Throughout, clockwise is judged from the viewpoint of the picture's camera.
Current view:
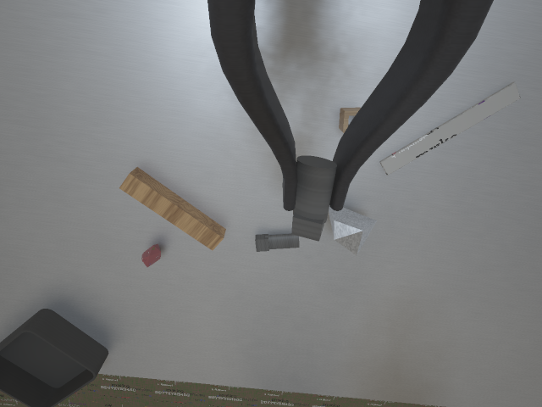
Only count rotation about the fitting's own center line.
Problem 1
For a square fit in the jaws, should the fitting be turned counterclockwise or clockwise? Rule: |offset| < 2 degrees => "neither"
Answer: Counterclockwise
